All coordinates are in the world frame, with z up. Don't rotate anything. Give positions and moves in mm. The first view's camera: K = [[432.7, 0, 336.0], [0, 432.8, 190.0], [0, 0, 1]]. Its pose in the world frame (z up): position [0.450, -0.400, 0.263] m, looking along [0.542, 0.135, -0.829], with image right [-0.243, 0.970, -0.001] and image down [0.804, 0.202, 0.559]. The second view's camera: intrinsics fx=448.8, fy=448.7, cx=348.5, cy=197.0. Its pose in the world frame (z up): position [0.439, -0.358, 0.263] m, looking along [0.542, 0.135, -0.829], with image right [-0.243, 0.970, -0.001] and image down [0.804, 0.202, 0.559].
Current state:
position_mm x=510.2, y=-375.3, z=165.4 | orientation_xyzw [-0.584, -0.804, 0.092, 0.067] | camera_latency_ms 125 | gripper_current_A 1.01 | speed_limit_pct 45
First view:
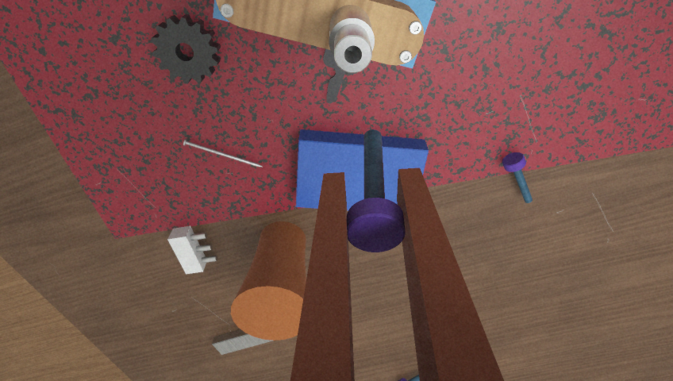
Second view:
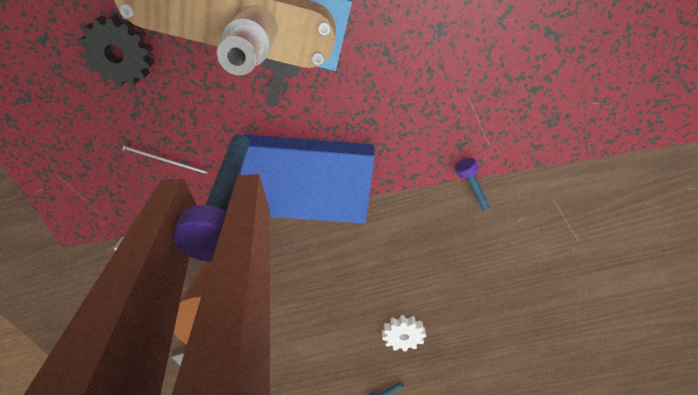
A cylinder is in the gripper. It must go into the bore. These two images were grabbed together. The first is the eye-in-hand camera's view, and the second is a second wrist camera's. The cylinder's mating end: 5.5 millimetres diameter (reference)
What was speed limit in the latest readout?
45%
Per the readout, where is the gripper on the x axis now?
510.2
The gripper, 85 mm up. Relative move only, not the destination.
x=0.0, y=0.0, z=85.0
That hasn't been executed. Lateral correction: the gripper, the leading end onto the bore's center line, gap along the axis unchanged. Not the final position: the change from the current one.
x=-14.2, y=-9.2, z=0.0
